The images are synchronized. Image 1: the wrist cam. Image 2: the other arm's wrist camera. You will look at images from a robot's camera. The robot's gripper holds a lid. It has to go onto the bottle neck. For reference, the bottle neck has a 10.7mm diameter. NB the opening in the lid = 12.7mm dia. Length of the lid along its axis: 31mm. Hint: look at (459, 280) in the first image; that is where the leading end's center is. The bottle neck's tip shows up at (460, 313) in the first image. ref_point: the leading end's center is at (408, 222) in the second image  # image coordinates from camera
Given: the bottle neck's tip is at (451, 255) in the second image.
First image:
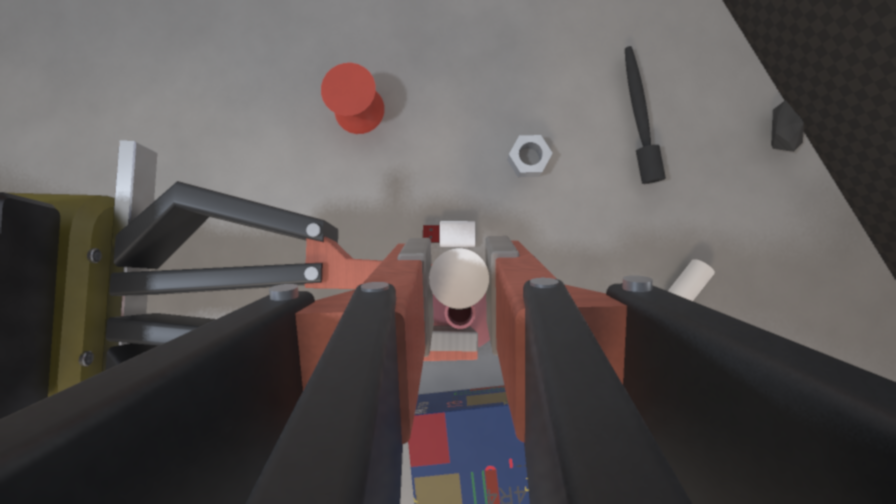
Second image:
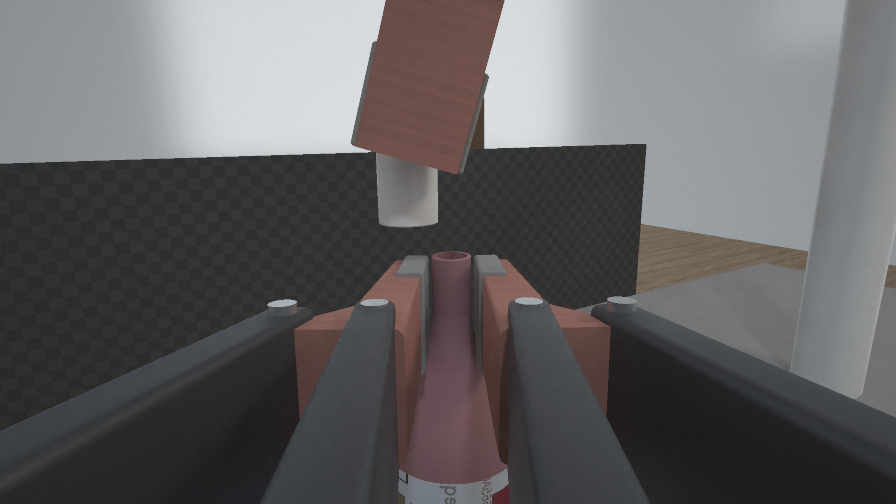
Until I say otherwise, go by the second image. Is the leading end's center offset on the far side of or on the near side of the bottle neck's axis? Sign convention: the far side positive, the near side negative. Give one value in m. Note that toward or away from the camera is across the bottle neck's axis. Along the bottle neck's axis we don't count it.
0.000
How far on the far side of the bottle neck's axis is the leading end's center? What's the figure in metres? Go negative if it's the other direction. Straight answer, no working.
0.000
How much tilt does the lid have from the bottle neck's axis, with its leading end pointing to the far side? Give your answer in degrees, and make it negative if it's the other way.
0.0
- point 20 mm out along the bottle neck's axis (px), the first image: (460, 316)
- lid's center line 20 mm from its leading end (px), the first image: (459, 279)
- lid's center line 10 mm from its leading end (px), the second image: (407, 184)
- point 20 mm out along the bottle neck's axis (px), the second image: (450, 181)
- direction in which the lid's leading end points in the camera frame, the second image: [0.01, 0.97, 0.23]
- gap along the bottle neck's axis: 0.009 m
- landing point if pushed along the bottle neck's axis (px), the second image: (409, 256)
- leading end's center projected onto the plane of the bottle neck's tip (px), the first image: (459, 280)
